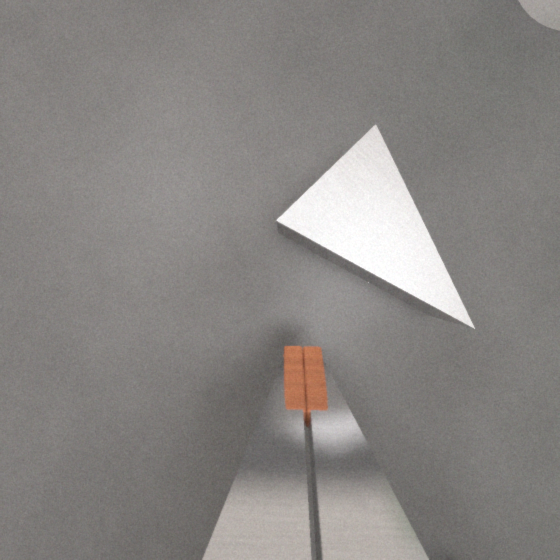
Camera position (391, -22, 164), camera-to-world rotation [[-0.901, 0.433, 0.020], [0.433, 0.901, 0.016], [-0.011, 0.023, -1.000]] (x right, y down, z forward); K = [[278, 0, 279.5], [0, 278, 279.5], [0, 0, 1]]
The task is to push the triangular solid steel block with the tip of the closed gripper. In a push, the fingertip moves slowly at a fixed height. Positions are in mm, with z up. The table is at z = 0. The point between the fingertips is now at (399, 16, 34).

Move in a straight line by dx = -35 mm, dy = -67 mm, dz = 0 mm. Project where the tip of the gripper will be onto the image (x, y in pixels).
(306, 192)

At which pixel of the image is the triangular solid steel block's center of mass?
(363, 231)

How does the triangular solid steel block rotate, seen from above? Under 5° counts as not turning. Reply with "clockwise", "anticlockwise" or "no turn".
clockwise

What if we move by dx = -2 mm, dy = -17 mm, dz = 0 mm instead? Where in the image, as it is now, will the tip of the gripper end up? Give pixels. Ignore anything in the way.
(289, 320)
